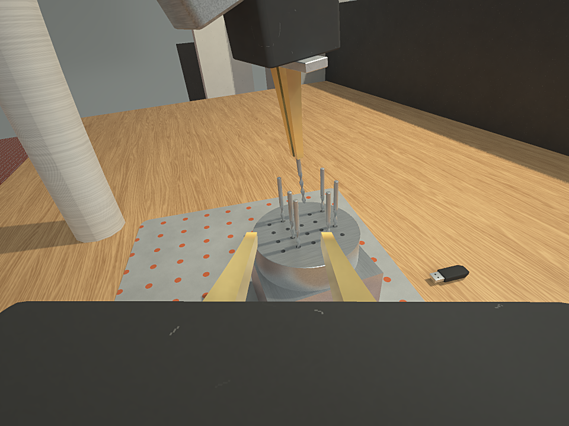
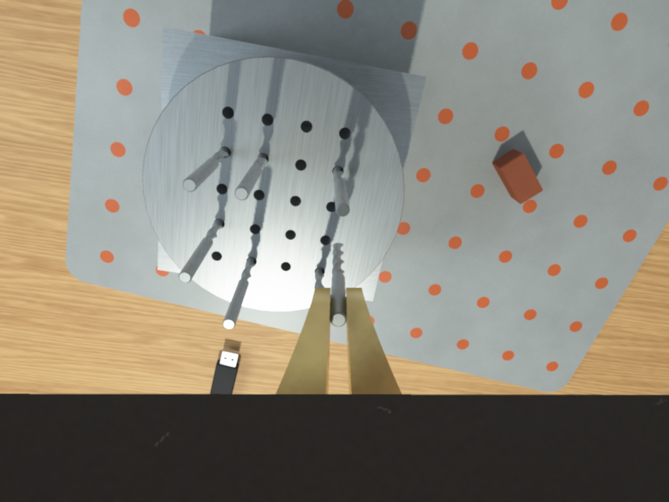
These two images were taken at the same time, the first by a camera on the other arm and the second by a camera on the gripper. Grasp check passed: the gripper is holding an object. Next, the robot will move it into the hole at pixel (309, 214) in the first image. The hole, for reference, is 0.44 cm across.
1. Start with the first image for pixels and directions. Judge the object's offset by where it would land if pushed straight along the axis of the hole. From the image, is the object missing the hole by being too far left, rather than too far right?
Yes
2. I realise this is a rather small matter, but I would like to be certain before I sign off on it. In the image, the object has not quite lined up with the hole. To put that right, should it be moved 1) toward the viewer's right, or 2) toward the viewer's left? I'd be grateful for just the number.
1
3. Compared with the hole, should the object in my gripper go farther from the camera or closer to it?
It should go closer to the camera.
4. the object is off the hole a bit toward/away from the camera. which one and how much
away, 2.5 mm
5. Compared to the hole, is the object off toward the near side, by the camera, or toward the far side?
Toward the far side, 2.5 mm.
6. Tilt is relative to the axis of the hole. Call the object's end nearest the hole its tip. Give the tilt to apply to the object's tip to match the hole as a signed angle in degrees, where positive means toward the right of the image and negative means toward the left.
-4°
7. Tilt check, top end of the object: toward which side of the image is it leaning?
Left
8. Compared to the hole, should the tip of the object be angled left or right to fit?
Left.
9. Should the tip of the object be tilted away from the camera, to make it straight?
No
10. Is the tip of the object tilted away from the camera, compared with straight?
Yes
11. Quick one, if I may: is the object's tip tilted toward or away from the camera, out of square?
Away
